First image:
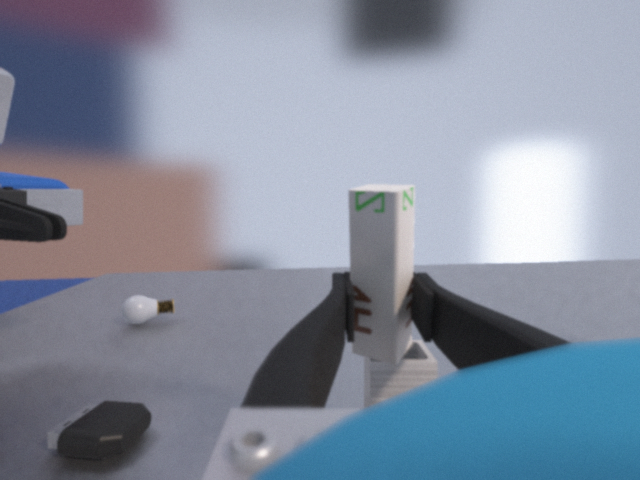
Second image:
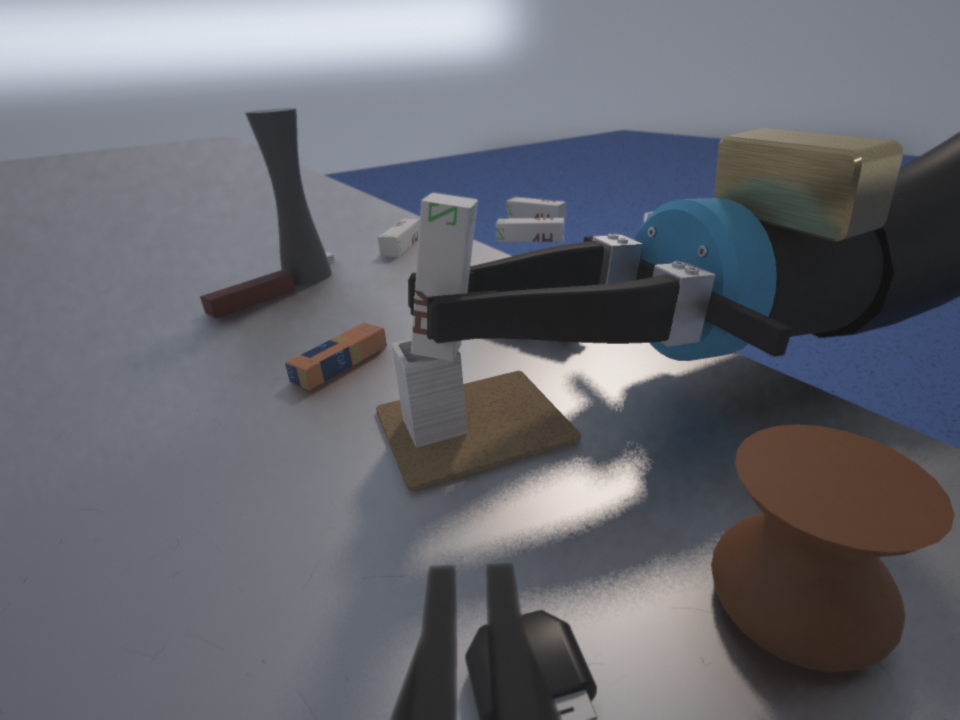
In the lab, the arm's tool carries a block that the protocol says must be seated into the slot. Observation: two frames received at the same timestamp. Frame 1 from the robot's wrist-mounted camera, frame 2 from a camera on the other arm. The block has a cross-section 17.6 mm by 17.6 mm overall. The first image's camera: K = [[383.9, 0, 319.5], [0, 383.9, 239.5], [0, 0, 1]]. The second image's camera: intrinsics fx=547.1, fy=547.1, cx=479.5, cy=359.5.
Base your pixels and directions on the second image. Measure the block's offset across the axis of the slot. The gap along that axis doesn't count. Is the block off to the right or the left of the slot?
It's off to the right.
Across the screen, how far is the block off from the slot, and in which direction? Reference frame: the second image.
4.7 mm to the right
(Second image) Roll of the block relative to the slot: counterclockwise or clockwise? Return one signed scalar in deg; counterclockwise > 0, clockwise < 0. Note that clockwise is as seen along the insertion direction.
-30
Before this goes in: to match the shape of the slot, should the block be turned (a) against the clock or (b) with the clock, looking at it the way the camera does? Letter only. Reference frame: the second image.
a
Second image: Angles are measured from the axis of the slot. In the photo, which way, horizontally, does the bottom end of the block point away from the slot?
Left
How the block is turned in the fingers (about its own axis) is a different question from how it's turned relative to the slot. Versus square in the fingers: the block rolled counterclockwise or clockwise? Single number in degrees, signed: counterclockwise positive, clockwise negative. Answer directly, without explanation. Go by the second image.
-30
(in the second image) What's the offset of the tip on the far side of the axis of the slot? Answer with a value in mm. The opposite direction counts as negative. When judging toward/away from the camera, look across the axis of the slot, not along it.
-5.5
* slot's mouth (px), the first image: (397, 349)
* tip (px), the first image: (382, 347)
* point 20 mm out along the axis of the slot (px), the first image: (398, 297)
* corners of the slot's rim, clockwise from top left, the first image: (370, 341), (417, 341), (429, 359), (375, 359)
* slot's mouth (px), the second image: (425, 348)
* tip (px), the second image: (436, 348)
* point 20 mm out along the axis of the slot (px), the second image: (419, 303)
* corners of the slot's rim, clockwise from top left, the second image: (397, 343), (440, 334), (454, 353), (408, 363)
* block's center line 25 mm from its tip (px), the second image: (442, 290)
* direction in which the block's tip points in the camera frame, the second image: [-0.12, 0.89, 0.45]
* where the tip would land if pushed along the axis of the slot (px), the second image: (437, 353)
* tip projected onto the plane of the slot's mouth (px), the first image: (382, 353)
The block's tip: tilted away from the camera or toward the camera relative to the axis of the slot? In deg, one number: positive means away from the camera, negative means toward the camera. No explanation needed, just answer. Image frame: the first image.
10
